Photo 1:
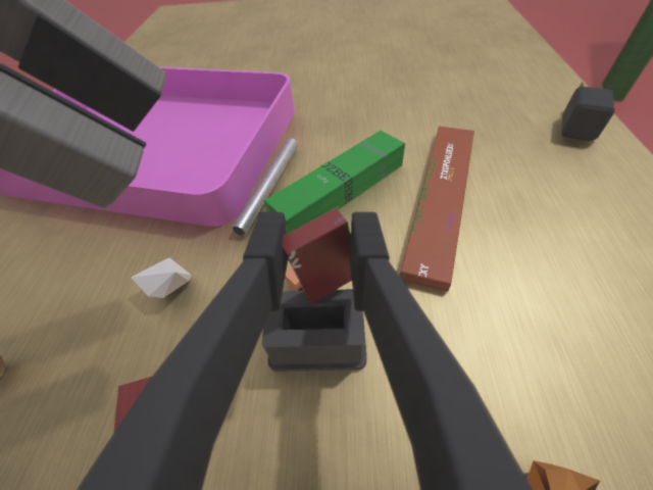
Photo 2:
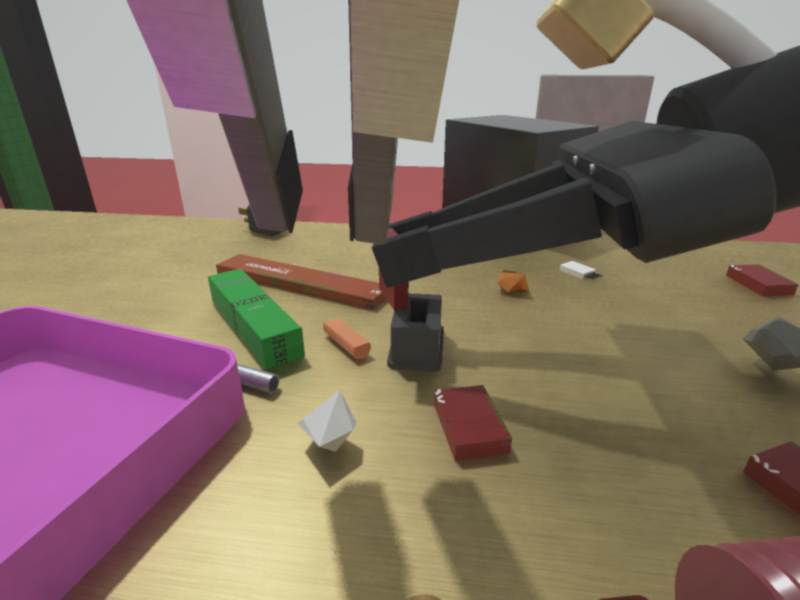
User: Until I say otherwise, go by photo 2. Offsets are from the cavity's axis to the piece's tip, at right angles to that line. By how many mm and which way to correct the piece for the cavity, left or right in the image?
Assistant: 14 mm right
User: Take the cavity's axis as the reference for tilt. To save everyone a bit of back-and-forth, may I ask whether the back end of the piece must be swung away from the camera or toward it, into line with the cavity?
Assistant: Away
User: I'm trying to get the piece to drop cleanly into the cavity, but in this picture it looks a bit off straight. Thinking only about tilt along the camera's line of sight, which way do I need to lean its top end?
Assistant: Away from the camera
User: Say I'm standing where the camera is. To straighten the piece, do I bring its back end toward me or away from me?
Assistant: Away
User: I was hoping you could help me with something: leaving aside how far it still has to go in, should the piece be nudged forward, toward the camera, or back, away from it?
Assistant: forward
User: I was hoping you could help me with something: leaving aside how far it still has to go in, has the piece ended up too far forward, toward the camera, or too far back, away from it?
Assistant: back
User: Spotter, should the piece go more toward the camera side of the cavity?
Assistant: Yes
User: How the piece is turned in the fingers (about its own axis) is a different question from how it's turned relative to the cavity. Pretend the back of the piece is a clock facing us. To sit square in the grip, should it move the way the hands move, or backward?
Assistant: It should move the way the hands move, 28°.
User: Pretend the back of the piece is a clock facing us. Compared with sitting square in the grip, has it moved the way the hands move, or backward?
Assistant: It has moved backward, 28°.
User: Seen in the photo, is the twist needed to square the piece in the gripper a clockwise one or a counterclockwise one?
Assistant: It's a clockwise twist.
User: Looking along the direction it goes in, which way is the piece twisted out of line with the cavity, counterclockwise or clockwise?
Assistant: It's twisted 28° counterclockwise out of line.
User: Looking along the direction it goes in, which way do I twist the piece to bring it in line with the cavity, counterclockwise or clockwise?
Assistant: Twist it 28° clockwise.
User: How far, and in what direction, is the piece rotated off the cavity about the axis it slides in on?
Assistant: 28 degrees counterclockwise
